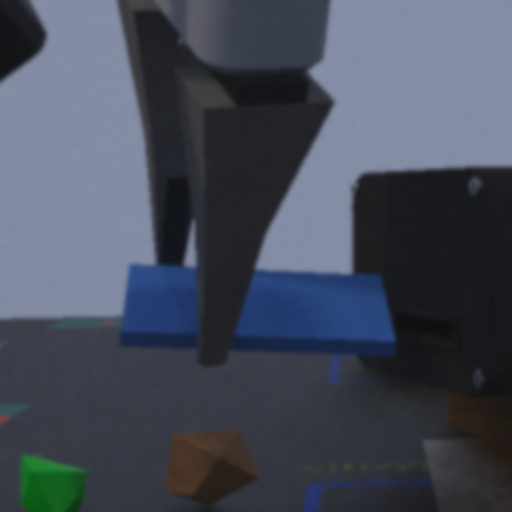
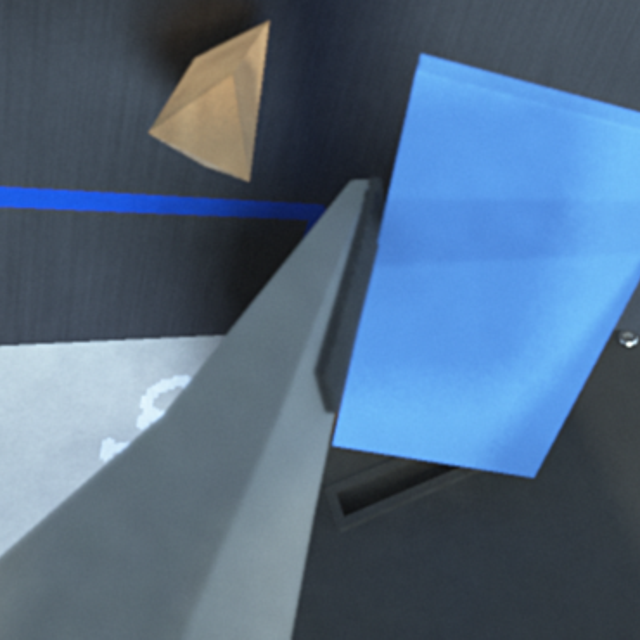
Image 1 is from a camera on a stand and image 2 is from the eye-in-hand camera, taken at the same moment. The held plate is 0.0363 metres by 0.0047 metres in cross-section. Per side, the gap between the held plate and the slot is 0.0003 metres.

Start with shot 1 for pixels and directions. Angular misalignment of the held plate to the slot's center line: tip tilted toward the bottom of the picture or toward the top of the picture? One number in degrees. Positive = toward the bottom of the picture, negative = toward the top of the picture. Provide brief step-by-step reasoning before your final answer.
Tip at (387, 314)
50 mm back along its center line: (211, 306)
If it were straight, that would be at (218, 324)
The difference has a component of 18.3 px toward the top of the picture
At about 3.73 px/mm, that's 18.3 / 3.73 = 4.9 mm
Its back end leans asin(4.9 / 50) = 6° that way, so its tip points toward the bottom of the picture
=> 6
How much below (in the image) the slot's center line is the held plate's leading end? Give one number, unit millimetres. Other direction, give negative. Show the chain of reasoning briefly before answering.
Tip at (387, 314), slot at (423, 327)
Gap along the axis ≈ 11.7 mm
Pushed straight in, it lands at (424, 311)
Its miss has a component of 15.5 px toward the top of the picture
Scale that way ≈ 3.55 px/mm
Offset = 15.5 / 3.55 = 4.4 mm
=> -4.4
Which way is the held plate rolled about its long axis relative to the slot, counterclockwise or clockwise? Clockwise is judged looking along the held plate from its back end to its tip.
Clockwise
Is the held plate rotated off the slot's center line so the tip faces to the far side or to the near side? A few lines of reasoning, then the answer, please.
If it were straight, the held plate would be seen about 66° from end-on
It's seen about 81° from end-on
Its back end leans 81 - 66 = 15° to the far side, so its tip points to the near side
=> Near side
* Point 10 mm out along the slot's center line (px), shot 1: (392, 329)
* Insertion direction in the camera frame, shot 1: [0.91, 0.04, 0.42]
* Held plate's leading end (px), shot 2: (436, 451)
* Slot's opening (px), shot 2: (433, 464)
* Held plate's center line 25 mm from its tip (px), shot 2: (470, 361)
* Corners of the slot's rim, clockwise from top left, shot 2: (335, 492), (513, 418), (524, 439), (344, 517)
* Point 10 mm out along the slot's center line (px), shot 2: (430, 436)
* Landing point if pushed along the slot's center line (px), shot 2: (440, 484)
